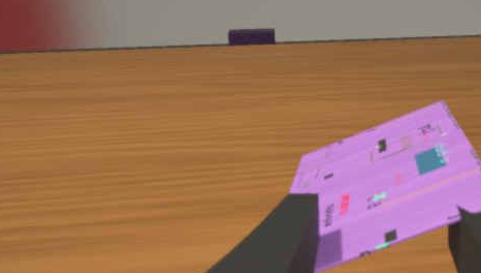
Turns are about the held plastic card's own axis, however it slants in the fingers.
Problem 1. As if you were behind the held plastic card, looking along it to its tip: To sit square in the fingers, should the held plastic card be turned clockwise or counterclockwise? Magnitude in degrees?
clockwise, 22.5°
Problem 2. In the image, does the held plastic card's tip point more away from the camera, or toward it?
away
